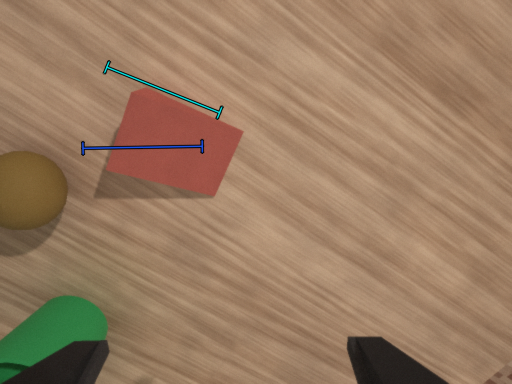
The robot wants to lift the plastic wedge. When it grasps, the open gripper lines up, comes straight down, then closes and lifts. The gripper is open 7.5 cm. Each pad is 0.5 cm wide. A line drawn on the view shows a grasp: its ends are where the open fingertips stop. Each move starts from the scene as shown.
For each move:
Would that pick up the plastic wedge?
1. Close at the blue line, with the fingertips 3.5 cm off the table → No.
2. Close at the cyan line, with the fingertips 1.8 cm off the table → No.
